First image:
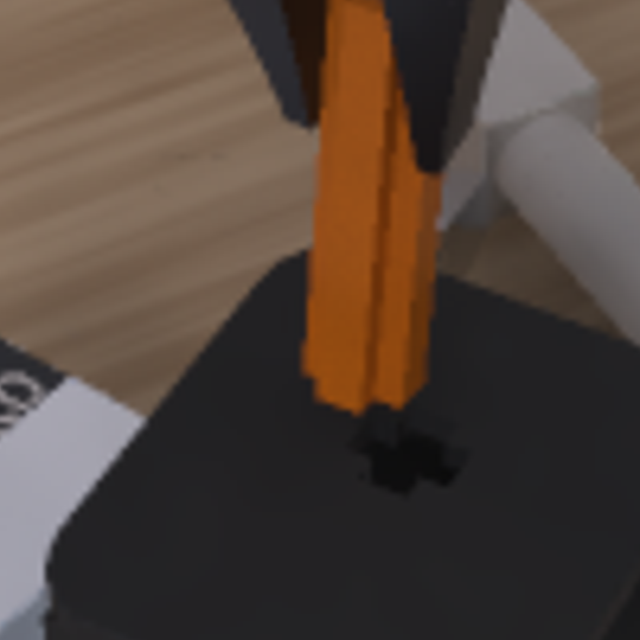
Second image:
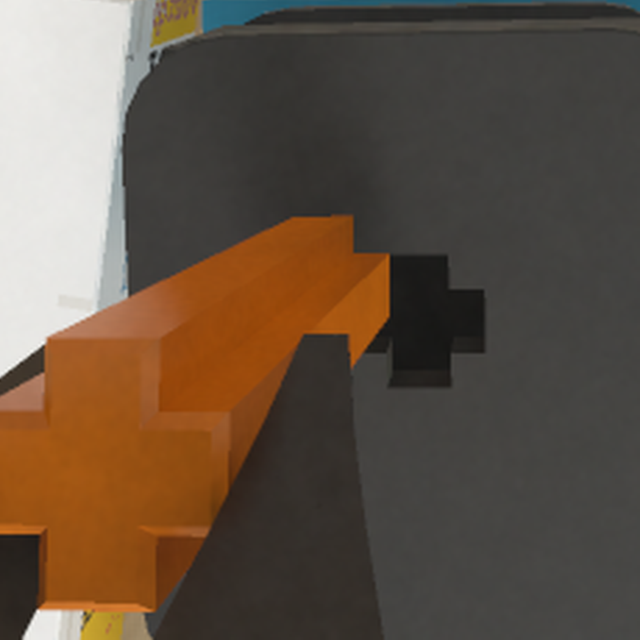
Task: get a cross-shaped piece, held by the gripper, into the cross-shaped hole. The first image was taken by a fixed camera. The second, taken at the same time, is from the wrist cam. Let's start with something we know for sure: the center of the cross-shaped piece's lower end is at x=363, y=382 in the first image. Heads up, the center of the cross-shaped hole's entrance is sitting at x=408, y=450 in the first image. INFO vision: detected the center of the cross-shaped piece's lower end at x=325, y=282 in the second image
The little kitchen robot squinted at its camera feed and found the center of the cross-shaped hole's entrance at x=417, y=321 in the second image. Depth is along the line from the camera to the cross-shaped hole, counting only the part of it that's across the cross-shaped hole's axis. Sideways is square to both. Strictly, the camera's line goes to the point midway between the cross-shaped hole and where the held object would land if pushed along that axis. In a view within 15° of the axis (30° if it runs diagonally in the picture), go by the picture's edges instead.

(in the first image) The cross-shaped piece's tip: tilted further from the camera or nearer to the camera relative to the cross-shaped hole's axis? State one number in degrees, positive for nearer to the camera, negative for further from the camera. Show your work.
If it were straight, the cross-shaped piece would be seen about 45° from end-on
It's seen about 53° from end-on
Its tail end leans 53 - 45 = 8° further from the camera, so its tip points nearer to the camera
So: 8
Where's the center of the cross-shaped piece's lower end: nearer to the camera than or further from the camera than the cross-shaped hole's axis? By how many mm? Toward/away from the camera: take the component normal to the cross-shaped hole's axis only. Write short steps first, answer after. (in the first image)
The first image: tip at x=363, y=382, cross-shaped hole at x=408, y=450
The second image: tip at x=325, y=282, cross-shaped hole at x=417, y=321
Let g be the gap along the axis, d the offset away from the first image's camera, and s the offset to the right in the first image
s ≈ -5.9 mm
In the first image it looks 8.8 mm out along the axis: 0.69 g + 0.73 d + 0.01 s = 8.8
In the second image it looks -1.0 mm out along the axis: 0.37 g - 0.65 d - 0.66 s = -1.0
Solving: g = 3.0 mm, d = 9.3 mm
So: further, 9.3 mm
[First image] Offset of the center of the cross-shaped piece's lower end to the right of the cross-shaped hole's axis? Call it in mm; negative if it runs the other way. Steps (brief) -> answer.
Tip at x=363, y=382, cross-shaped hole at x=408, y=450
Gap along the axis ≈ 3.1 mm
Pushed straight in, it lands at x=363, y=398
Its miss has a component of 45.3 px to the left
Scale that way ≈ 7.69 px/mm
Offset = 45.3 / 7.69 = 5.9 mm
So: -5.9
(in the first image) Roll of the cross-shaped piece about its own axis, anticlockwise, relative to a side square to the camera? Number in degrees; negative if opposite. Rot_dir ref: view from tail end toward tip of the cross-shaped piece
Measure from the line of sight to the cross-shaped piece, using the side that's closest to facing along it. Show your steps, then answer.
Across its tip, its midline runs from x=320, y=366 to x=407, y=398
Square to the camera, that would run from x=314, y=378 to x=412, y=386
So it's rolled about 25° clockwise
So: -25
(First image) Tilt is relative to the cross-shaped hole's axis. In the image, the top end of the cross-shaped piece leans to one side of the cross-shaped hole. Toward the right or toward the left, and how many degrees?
Toward the right, 4°
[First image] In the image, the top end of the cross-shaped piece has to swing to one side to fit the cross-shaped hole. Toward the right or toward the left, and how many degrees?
Toward the left, 4°
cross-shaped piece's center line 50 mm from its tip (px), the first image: x=390, y=53
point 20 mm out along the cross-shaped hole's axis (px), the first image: x=409, y=340
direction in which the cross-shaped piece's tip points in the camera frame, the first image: [-0.14, 0.76, 0.64]
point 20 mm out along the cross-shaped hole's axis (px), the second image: x=393, y=402
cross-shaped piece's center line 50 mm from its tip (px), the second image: x=162, y=420
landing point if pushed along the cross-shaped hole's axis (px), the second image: x=330, y=273
